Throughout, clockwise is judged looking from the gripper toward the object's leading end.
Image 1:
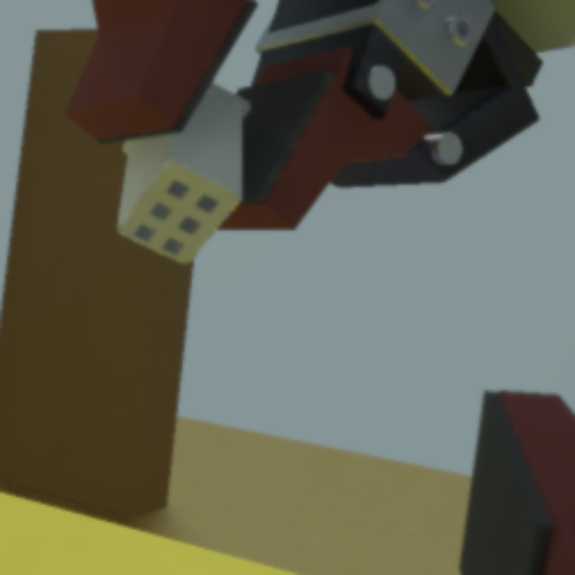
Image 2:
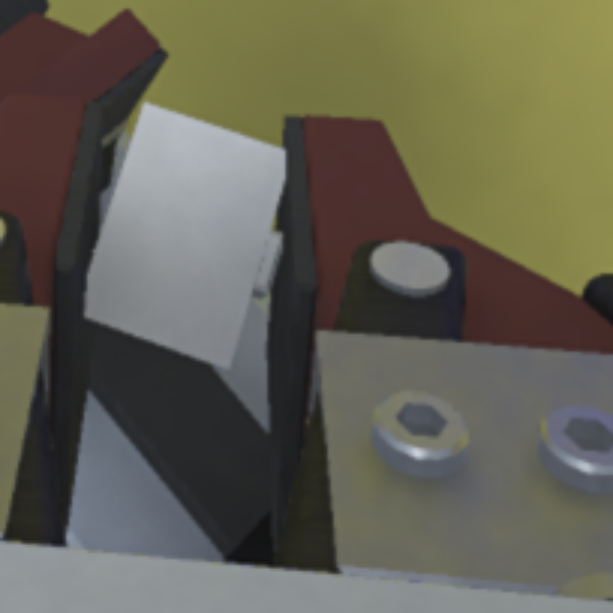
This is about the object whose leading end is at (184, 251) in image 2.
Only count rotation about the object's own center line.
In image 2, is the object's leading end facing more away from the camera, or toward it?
Away
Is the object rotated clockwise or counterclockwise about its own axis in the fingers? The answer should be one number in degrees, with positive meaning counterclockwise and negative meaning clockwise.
-15
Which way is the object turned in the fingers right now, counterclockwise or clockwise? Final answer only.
Clockwise
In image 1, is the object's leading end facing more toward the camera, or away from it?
Toward
